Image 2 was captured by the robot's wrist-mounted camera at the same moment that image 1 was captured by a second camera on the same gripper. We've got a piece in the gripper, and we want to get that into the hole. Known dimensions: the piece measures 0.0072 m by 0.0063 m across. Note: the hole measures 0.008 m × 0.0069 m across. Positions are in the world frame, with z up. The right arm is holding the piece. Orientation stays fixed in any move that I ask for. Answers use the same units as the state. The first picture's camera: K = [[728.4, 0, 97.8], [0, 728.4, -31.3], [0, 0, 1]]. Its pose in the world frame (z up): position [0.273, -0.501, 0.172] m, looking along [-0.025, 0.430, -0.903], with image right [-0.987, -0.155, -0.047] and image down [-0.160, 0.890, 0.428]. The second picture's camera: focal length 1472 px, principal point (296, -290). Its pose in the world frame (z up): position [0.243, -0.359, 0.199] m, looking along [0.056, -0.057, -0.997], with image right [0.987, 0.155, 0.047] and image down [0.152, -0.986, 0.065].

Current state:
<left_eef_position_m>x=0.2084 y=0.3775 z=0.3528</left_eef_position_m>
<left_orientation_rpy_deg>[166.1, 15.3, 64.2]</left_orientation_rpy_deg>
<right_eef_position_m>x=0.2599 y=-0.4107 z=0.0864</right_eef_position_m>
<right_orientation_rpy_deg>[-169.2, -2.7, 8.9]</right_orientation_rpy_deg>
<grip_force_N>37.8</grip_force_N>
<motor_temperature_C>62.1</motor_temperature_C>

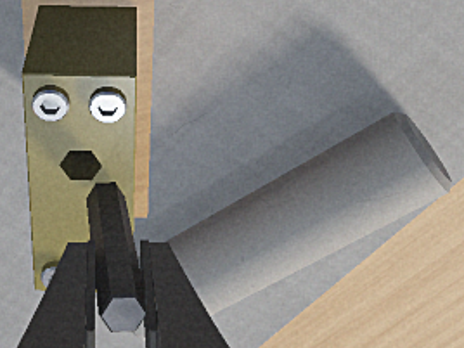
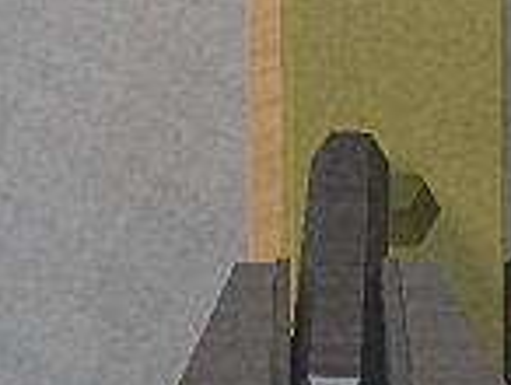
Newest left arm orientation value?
[166.1, 15.3, 64.2]

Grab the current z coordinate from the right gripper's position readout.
0.0864

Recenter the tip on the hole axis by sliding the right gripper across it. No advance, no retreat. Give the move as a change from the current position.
x=0.0054 y=-0.0048 z=0.0000
